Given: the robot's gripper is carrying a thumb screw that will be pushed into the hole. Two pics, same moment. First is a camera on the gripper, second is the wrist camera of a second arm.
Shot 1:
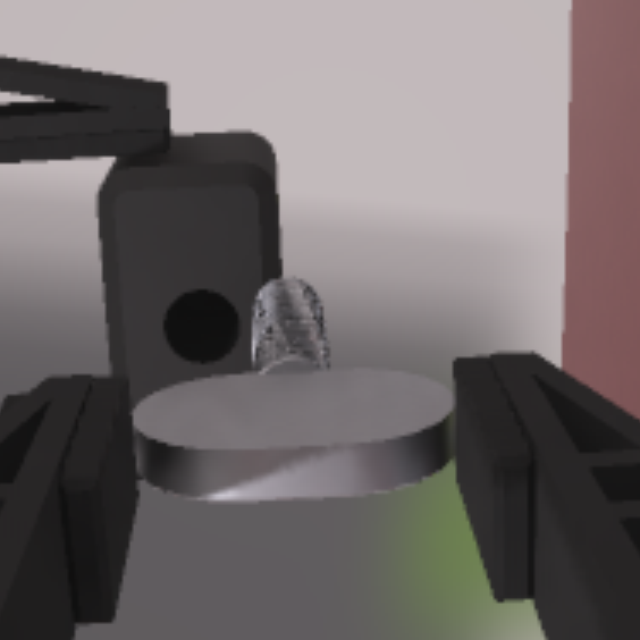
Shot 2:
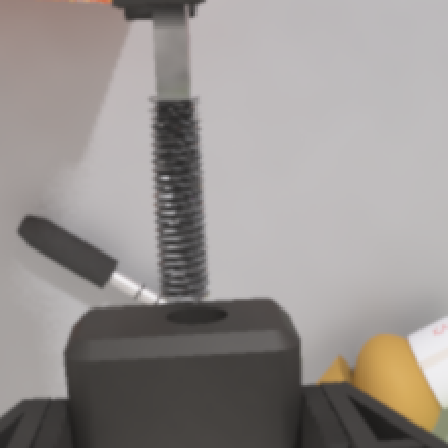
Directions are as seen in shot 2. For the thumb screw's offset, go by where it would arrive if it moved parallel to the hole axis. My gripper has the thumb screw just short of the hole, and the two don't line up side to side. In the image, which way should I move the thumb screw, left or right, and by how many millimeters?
Right, 1.3 mm
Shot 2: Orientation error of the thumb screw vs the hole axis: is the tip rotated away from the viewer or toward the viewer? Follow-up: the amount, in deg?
0 degrees
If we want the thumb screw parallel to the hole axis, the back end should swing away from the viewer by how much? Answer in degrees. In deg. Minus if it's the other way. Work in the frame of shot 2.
0
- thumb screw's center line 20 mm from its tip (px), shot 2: [175, 120]
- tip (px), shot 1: [287, 309]
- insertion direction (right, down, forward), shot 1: [-0.04, -0.21, 0.98]
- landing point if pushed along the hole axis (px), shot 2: [184, 297]
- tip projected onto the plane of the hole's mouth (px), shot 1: [287, 308]
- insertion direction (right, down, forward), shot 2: [0.05, 0.96, 0.26]
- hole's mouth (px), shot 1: [201, 326]
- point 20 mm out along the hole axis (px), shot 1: [190, 404]
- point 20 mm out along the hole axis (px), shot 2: [187, 126]
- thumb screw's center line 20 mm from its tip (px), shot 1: [291, 384]
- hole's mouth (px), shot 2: [197, 315]
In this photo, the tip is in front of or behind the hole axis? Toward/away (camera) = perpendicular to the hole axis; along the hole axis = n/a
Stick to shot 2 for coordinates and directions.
behind
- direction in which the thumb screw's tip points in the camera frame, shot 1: [-0.04, -0.21, 0.98]
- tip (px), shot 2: [184, 296]
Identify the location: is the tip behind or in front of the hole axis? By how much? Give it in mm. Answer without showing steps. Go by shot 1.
2.0 mm in front
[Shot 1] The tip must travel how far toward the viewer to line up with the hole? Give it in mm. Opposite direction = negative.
-2.0
